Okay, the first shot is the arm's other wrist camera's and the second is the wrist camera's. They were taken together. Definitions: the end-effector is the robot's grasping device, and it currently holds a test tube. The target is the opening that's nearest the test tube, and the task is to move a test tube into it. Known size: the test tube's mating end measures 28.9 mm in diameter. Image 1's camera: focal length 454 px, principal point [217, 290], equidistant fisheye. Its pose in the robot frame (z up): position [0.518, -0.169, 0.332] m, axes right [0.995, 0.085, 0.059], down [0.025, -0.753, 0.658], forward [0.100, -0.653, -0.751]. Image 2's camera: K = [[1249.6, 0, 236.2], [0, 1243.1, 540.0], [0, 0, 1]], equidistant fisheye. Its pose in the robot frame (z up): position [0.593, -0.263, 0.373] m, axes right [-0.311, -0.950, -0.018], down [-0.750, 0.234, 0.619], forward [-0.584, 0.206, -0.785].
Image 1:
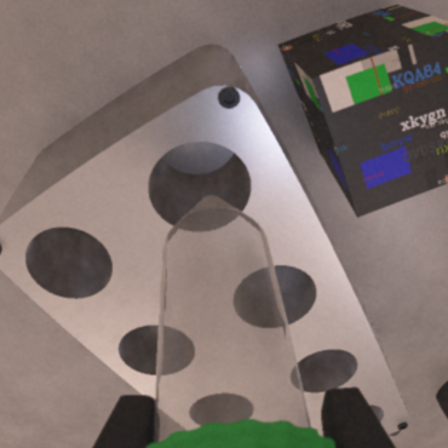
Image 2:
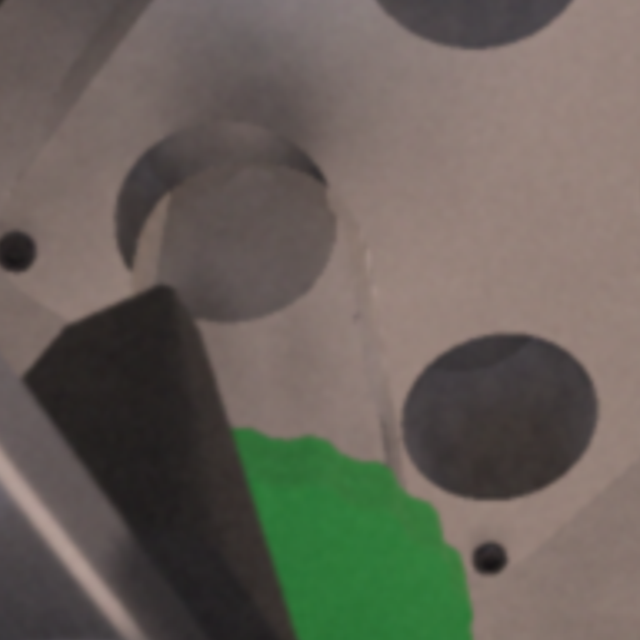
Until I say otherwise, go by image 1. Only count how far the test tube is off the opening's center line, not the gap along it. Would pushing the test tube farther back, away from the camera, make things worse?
Yes

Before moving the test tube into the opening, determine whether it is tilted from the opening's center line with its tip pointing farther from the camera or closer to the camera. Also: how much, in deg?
0°

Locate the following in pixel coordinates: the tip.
[211, 205]

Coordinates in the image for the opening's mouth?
[199, 189]

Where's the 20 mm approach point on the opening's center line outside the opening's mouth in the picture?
[201, 223]

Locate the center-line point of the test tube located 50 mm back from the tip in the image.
[221, 315]

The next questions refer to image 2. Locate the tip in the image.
[253, 191]

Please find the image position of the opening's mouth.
[225, 225]

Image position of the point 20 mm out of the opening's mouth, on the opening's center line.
[221, 287]

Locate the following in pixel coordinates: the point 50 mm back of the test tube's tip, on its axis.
[250, 366]

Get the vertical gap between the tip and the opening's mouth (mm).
0.2 mm

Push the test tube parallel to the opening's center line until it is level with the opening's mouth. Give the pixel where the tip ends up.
[253, 190]

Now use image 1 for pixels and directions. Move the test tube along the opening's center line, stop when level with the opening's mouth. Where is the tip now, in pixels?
[211, 204]
